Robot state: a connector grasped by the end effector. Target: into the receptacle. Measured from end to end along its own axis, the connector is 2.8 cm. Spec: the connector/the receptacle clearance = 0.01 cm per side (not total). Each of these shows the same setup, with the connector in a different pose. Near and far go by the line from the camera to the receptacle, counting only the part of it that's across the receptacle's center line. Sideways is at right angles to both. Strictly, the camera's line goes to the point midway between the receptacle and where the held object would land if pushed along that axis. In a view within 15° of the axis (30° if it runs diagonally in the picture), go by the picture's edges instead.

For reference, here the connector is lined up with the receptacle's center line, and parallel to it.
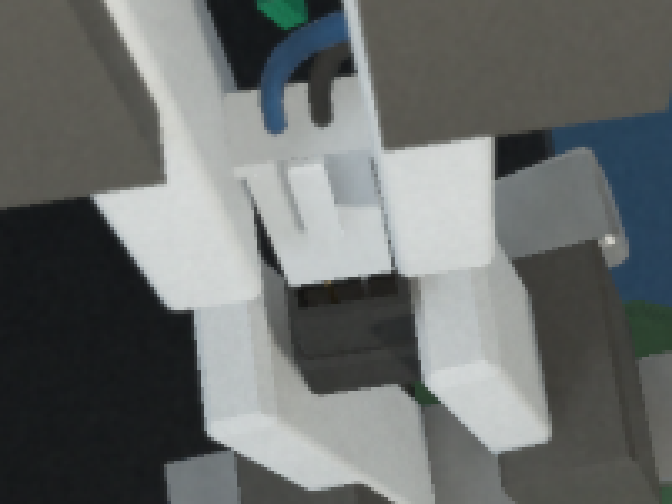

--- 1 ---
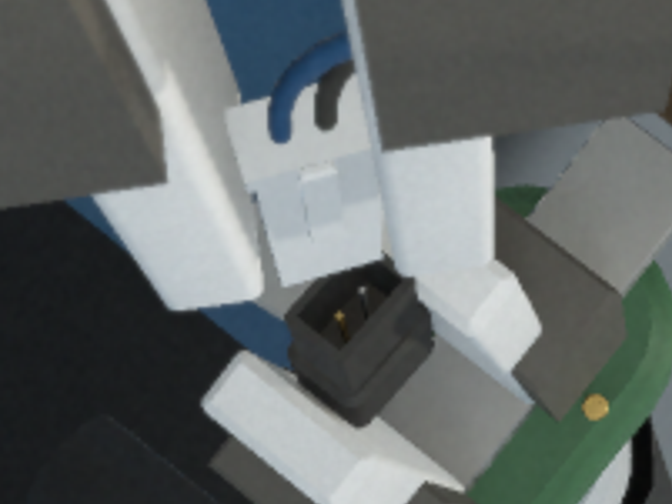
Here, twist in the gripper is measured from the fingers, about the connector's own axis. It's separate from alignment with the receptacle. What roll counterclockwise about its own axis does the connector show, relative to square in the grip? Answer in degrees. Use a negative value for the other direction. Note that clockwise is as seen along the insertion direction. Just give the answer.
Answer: 10
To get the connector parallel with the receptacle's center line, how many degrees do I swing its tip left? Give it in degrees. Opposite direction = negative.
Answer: -2
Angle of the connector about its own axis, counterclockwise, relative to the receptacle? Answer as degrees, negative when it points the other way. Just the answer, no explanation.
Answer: -32
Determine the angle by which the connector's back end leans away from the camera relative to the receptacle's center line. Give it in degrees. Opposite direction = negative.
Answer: -3
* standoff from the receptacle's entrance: 12 mm

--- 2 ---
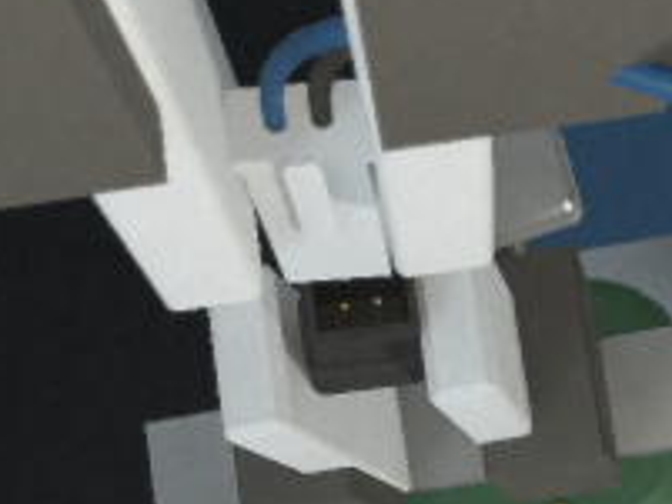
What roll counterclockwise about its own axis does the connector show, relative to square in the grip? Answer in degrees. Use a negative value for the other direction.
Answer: -4
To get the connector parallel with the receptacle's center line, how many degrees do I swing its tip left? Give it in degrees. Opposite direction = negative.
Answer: 4
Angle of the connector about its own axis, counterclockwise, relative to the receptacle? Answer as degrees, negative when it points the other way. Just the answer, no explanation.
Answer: -4
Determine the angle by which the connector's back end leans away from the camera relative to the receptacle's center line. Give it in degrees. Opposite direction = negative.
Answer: 6
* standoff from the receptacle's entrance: 19 mm

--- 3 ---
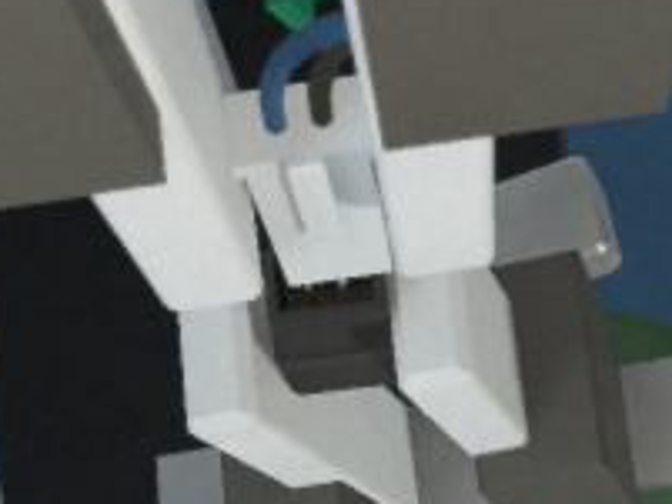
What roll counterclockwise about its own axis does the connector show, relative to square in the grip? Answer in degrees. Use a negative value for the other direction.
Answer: 0
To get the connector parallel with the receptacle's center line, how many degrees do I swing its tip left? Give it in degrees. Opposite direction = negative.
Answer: 0
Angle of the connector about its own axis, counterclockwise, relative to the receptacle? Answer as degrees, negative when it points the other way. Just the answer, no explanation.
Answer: 2
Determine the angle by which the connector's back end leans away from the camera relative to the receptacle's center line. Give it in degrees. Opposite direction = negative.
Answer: 0
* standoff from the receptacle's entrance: 10 mm

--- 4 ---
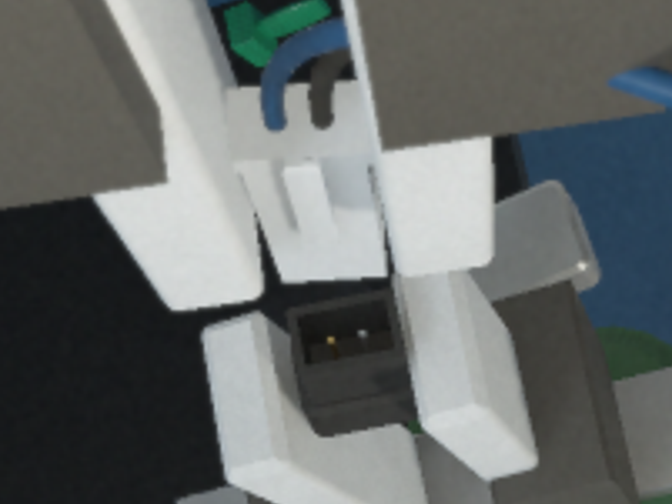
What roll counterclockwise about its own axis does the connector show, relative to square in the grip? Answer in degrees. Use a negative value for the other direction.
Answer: -5
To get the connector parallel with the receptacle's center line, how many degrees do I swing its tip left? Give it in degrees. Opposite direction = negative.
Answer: -1
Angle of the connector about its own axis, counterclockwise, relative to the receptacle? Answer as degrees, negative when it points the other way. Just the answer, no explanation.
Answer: -8
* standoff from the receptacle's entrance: 23 mm

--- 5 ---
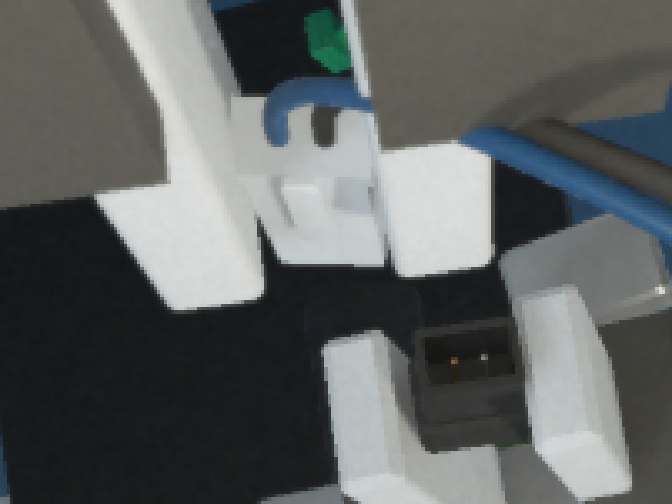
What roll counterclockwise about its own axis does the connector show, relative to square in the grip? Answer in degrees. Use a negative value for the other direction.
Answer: -10
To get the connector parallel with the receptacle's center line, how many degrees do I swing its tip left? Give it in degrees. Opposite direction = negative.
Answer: 0
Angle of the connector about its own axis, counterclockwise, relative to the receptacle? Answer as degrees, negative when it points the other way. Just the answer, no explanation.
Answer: -10
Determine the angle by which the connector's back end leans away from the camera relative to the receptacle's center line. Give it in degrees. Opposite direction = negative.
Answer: -7
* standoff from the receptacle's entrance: 30 mm

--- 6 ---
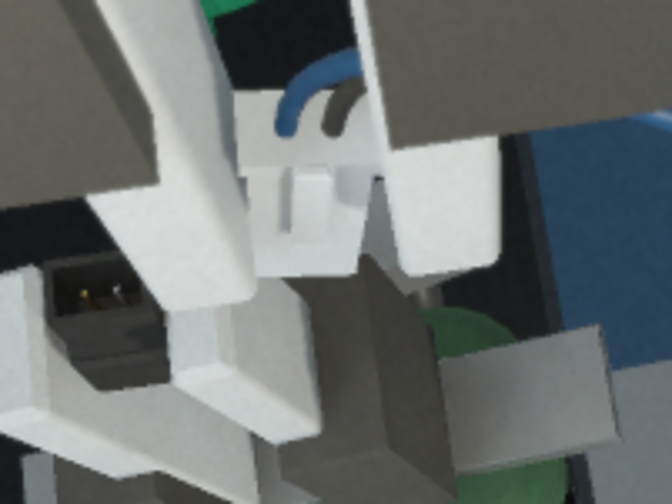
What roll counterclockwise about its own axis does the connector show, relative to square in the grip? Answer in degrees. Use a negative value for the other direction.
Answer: -3
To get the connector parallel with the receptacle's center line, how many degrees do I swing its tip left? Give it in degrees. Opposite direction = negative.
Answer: -8
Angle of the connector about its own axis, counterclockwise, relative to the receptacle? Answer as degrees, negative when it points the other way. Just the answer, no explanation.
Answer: -3
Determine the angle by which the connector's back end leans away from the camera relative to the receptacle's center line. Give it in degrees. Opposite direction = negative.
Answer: -7
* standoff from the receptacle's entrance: 26 mm

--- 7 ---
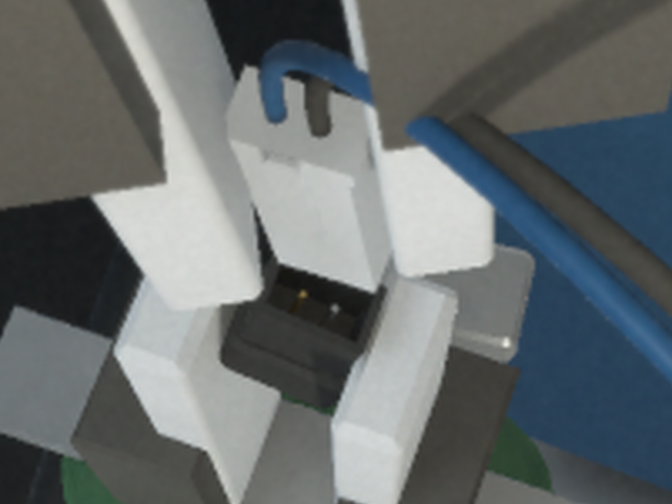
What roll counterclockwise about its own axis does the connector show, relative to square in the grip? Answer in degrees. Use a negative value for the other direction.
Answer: -27
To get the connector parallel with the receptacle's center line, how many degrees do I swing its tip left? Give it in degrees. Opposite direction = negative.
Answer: 19
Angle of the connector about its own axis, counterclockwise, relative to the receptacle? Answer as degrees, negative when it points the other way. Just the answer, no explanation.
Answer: 0
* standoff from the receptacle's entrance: 12 mm
